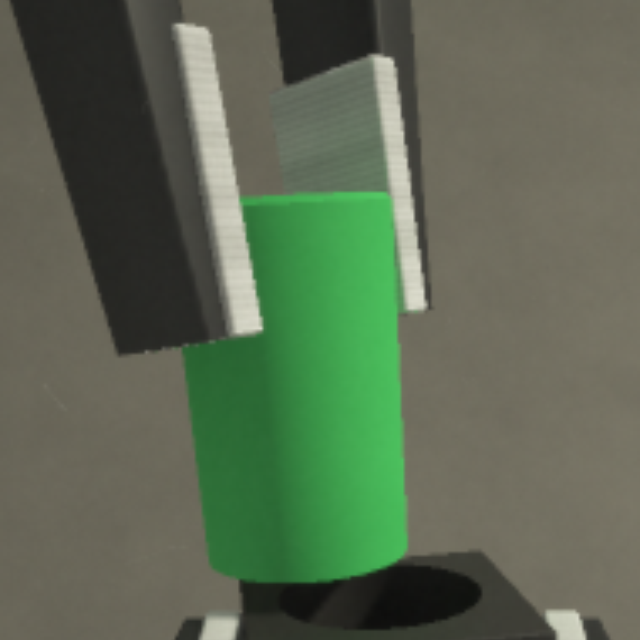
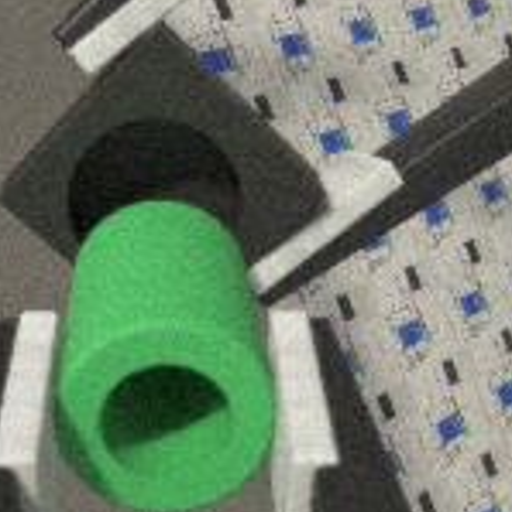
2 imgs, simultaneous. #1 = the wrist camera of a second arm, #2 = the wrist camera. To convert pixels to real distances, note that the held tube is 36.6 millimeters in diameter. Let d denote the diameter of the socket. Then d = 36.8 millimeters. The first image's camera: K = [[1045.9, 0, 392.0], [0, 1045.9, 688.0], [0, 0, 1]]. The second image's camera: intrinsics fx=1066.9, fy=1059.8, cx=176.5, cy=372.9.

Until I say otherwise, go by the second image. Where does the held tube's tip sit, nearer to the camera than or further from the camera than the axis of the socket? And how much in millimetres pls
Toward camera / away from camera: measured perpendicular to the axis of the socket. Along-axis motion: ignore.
further, 15.4 mm
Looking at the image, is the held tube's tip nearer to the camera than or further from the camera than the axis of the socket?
further
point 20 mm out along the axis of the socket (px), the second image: [153, 237]
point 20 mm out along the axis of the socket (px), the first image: [374, 483]
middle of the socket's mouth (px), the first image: [379, 594]
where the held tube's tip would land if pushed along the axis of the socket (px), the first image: [310, 582]
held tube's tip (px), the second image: [160, 283]
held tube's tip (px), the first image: [308, 551]
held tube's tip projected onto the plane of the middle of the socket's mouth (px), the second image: [160, 273]
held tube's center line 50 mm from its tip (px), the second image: [165, 396]
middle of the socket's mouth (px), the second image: [154, 205]
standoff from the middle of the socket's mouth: 6.1 mm
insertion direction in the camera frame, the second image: [-0.01, -0.46, 0.89]
